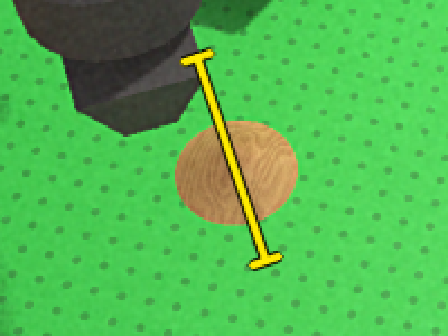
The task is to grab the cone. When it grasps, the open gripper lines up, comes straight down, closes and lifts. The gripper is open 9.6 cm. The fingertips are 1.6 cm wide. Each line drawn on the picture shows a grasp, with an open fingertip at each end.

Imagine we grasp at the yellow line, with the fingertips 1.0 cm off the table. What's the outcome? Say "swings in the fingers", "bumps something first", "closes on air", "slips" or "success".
slips
